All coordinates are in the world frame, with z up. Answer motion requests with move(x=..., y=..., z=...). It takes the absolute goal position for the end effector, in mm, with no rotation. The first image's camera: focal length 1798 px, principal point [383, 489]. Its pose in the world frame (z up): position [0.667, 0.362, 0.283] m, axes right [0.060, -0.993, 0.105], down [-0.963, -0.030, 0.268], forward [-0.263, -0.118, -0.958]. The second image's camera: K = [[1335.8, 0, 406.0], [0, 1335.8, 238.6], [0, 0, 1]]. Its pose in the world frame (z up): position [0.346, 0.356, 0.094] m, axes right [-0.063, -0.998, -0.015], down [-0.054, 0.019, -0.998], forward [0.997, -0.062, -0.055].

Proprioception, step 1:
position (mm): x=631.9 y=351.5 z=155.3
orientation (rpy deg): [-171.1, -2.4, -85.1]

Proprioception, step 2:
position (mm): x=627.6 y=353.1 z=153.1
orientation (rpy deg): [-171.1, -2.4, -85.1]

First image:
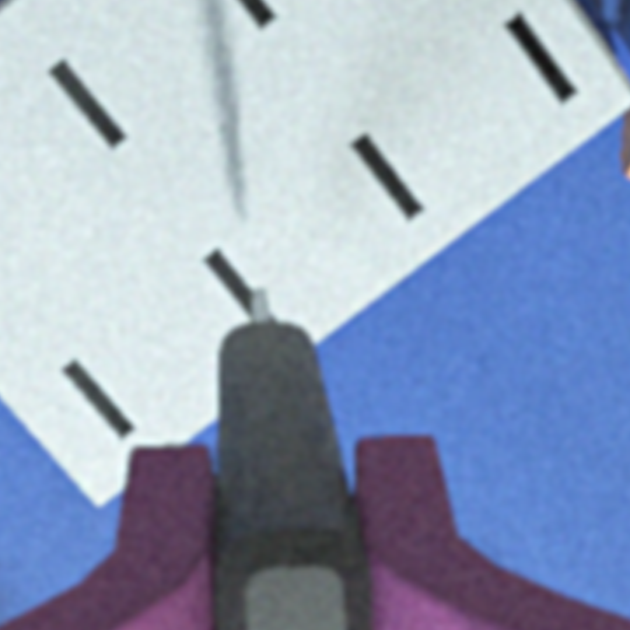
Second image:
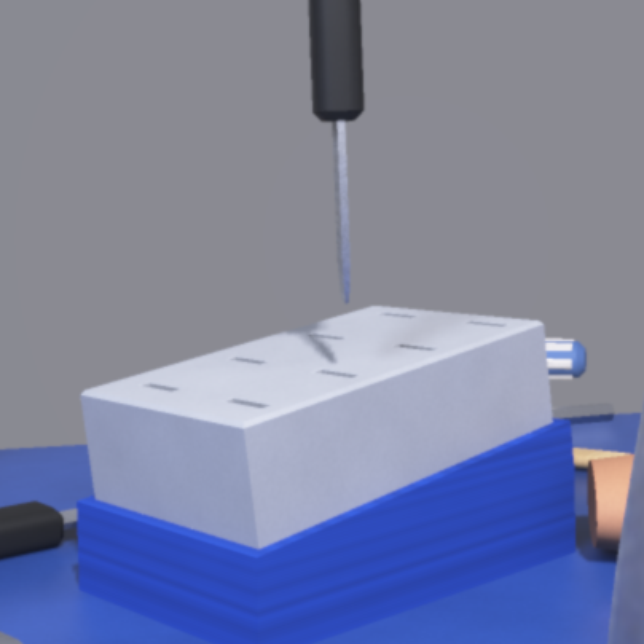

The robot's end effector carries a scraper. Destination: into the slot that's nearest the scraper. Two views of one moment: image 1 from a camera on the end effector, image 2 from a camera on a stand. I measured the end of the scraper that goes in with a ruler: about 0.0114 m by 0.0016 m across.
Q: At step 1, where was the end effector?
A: x=631.9 y=351.5 z=155.3
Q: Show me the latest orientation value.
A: [-171.1, -2.4, -85.1]
